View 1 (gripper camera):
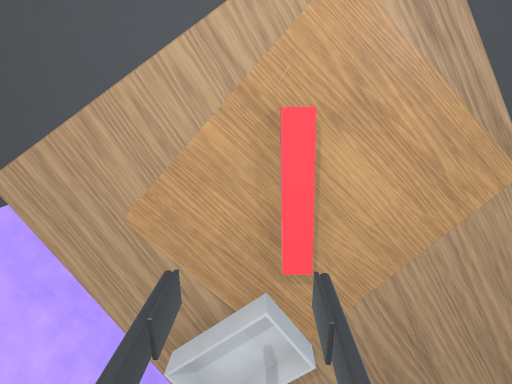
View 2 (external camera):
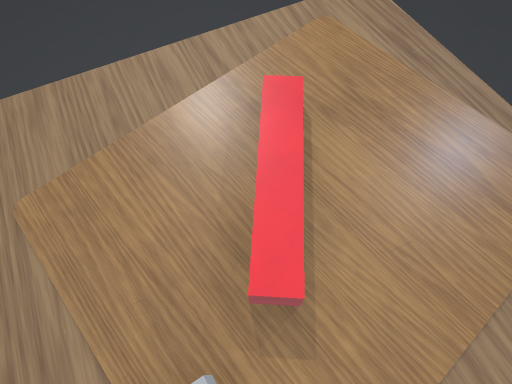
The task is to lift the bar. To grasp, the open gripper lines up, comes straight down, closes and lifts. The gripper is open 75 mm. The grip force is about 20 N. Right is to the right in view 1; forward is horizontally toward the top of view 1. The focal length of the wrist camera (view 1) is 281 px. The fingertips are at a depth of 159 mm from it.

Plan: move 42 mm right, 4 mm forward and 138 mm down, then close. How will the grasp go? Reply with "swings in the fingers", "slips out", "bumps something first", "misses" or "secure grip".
misses

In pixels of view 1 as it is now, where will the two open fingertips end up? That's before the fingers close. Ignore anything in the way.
(259, 202) and (332, 203)
